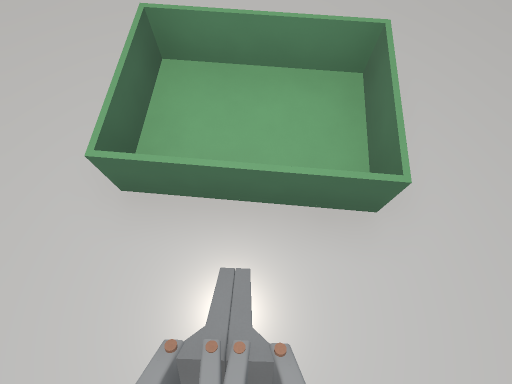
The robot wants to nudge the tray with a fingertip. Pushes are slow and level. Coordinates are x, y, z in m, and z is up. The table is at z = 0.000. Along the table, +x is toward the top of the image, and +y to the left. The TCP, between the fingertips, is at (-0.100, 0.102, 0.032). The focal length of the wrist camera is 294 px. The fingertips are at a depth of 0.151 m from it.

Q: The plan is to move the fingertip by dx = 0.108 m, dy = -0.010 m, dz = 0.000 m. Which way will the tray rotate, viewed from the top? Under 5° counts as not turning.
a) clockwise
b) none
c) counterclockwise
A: b

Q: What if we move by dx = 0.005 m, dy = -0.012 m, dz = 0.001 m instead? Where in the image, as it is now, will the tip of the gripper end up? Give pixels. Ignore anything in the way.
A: (259, 270)

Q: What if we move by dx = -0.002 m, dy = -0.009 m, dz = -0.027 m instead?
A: (253, 289)
